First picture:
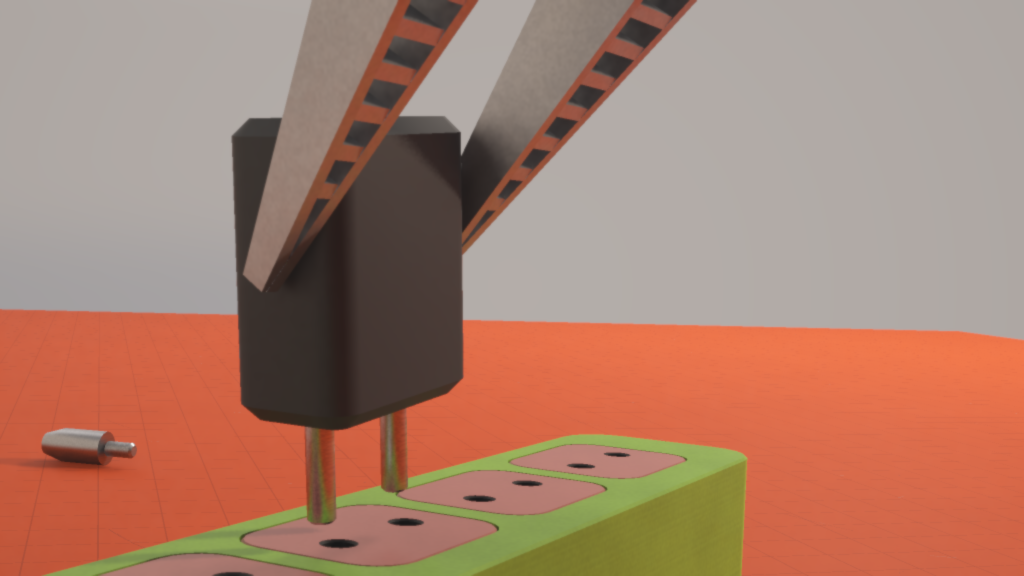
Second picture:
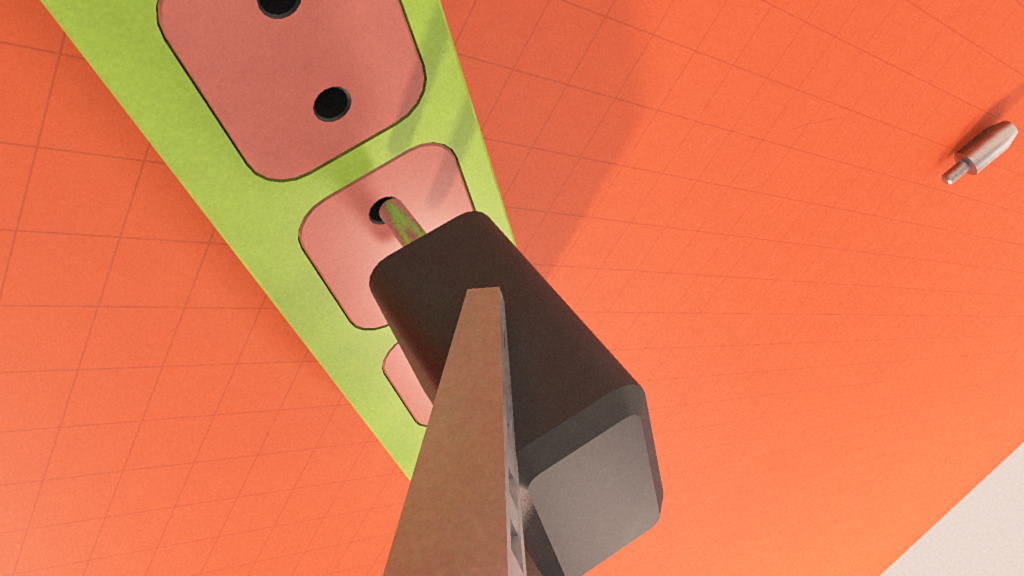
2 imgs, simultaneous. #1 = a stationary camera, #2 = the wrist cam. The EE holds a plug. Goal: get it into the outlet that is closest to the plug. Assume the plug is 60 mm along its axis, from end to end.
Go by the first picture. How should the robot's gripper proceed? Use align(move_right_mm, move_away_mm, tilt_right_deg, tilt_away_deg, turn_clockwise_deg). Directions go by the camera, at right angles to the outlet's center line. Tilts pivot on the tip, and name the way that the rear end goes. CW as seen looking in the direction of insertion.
align(2.3, 3.2, 3, 5, -2)
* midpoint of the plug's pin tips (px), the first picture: (359, 505)
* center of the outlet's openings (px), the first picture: (373, 532)
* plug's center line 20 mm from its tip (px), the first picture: (356, 378)
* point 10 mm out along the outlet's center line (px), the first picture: (376, 469)
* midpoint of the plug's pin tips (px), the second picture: (408, 247)
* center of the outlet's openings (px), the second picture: (401, 243)
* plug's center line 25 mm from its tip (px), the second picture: (474, 336)
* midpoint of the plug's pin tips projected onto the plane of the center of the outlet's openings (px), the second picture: (395, 229)
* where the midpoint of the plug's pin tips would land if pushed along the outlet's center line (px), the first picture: (358, 536)
